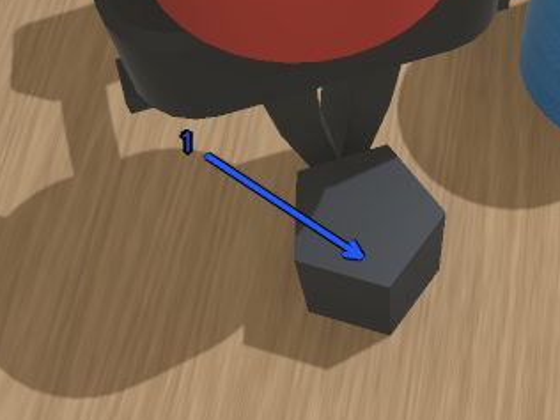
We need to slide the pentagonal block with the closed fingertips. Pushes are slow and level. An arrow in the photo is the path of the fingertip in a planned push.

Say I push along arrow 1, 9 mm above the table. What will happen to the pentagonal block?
It slides along with almost no turn.
